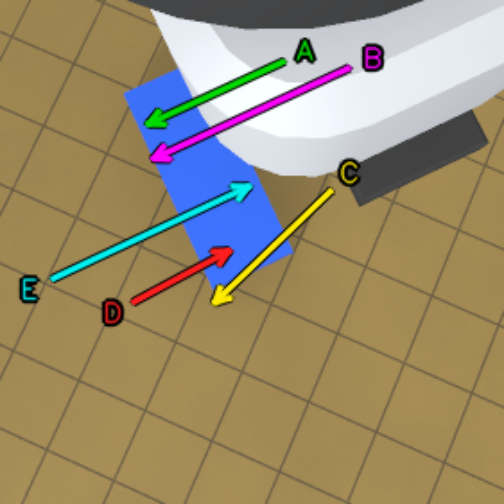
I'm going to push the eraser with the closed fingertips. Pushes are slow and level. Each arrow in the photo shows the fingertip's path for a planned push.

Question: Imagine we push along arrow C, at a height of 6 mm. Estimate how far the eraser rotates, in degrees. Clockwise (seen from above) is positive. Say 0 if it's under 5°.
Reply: 37
